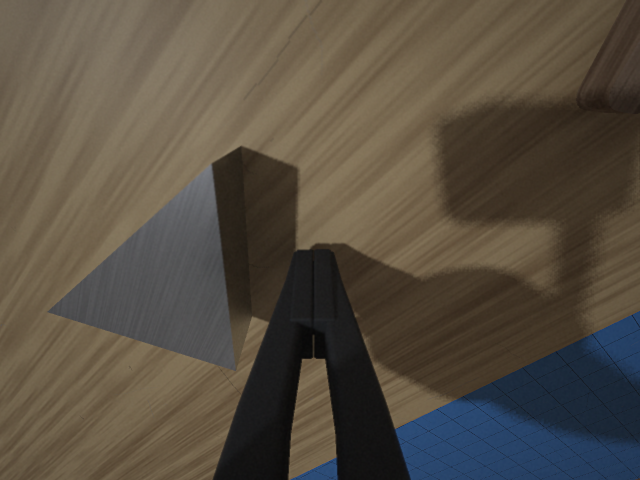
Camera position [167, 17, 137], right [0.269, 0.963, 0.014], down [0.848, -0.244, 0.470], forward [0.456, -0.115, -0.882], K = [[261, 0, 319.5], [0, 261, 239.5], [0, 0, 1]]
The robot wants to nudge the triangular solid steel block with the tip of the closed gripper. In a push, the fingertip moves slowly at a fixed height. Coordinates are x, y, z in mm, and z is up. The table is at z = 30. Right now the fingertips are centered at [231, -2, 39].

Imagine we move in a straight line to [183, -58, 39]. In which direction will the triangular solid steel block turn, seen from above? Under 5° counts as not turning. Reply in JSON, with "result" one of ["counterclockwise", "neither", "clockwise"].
{"result": "counterclockwise"}
